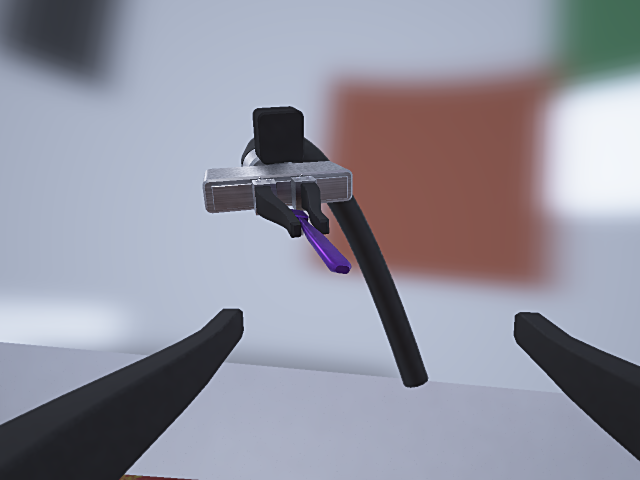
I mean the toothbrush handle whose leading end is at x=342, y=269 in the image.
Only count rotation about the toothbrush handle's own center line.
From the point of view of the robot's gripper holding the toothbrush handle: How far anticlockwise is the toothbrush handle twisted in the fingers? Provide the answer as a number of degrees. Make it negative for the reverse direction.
14

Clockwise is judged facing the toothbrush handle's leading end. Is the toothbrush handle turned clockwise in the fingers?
yes

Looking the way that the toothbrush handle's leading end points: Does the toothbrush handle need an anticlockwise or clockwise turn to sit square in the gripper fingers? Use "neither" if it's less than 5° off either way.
clockwise

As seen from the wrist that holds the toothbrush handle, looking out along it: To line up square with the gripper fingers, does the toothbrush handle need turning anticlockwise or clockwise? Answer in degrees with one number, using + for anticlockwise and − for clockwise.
-14
